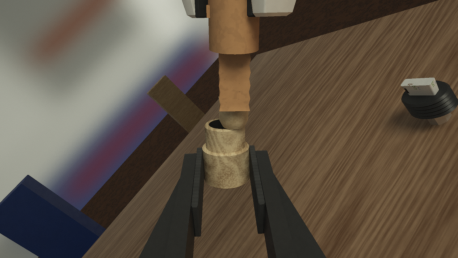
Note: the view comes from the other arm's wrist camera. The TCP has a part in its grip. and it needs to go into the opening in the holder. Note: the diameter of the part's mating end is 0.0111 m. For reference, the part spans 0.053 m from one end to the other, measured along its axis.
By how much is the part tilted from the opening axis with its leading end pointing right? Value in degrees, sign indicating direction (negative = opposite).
-2
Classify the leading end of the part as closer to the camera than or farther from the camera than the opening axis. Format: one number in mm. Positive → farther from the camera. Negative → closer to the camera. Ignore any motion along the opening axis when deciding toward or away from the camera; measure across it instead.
-4
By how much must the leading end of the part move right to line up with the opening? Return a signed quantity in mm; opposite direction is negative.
-3
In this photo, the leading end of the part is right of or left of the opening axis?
right
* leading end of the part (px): (233, 125)
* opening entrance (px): (224, 123)
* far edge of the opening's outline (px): (224, 118)
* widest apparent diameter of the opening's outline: 32 px
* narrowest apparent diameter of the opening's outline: 10 px
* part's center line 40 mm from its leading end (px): (233, 15)
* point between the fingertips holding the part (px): (236, 17)
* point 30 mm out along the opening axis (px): (221, 45)
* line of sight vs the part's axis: 69°
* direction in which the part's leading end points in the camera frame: [0.00, 0.93, 0.36]
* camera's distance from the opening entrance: 13.0 cm
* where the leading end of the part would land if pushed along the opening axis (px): (233, 126)
